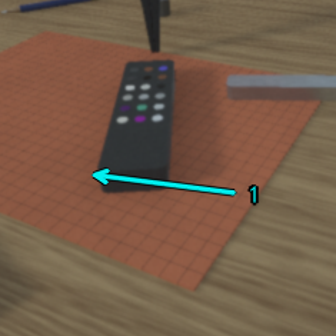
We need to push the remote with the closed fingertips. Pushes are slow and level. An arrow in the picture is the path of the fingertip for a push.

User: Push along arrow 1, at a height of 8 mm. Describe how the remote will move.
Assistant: It slides, and turns clockwise by about 25° (seen from above).
